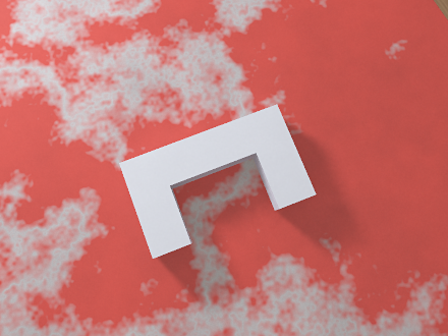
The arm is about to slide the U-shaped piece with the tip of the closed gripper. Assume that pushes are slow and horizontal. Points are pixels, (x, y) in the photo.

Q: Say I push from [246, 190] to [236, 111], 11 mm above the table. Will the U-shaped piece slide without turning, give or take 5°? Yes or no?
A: No
